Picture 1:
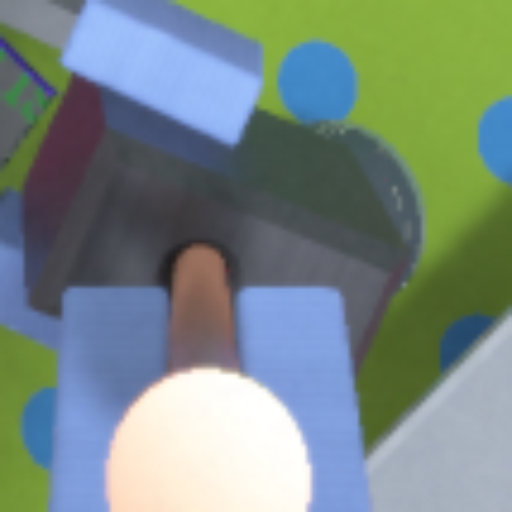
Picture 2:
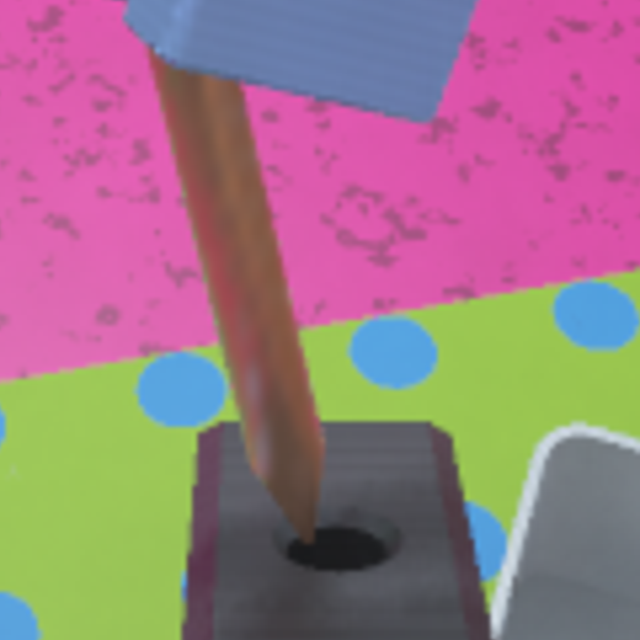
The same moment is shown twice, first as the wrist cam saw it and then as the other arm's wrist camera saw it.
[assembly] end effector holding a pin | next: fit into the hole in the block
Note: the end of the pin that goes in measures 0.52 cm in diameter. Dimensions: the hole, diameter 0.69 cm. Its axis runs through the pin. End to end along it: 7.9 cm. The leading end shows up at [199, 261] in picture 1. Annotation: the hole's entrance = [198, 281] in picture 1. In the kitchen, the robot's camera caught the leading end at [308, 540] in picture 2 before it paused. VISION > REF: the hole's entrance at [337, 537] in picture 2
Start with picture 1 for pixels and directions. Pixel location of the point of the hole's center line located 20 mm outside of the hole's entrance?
[226, 380]
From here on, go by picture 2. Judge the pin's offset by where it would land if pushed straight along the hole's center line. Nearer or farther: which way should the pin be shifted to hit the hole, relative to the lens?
Farther
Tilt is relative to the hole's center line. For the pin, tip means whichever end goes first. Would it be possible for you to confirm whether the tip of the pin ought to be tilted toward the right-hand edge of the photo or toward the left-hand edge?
It ought to be tilted toward the left-hand edge.
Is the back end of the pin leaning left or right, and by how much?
Left, 10.8°
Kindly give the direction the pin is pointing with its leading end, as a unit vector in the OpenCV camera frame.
[0.19, 0.90, 0.40]
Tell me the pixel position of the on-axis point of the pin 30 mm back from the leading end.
[218, 165]
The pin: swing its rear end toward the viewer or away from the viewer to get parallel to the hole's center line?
away
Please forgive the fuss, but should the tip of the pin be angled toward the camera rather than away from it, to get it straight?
Yes
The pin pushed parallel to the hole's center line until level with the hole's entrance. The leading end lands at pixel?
[308, 544]
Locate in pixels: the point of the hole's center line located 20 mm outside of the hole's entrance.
[339, 261]
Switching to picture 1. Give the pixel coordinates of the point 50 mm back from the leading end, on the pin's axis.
[203, 369]
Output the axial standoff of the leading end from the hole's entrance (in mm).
0.2 mm
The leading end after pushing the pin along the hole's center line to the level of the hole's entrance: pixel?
[199, 260]
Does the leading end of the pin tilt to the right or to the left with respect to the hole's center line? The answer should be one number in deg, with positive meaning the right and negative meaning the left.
2.2
